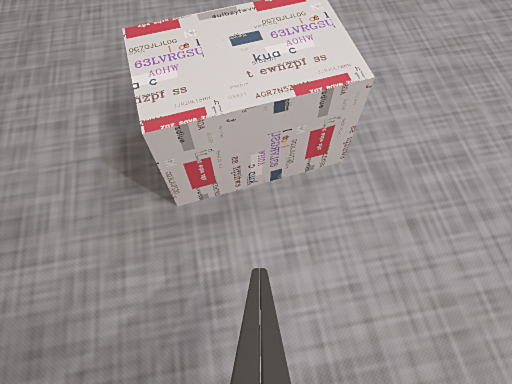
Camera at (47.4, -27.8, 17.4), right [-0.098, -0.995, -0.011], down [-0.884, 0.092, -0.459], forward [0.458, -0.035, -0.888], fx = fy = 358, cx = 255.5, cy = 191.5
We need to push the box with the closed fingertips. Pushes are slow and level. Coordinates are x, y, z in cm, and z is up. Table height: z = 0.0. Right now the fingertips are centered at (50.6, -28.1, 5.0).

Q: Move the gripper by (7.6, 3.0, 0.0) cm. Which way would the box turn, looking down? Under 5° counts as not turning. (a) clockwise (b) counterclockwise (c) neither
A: a
